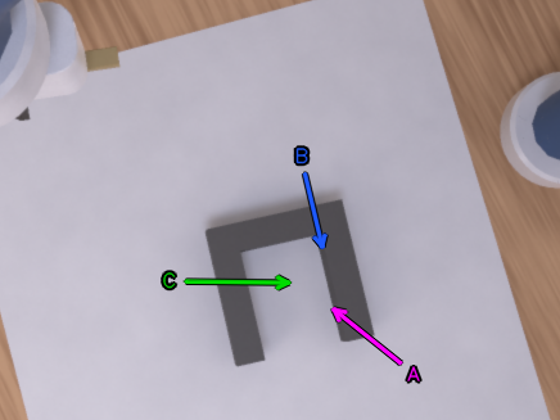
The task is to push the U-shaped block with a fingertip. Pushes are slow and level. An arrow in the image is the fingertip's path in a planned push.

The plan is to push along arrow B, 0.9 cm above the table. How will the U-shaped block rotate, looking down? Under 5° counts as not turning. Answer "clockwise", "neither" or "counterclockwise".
clockwise
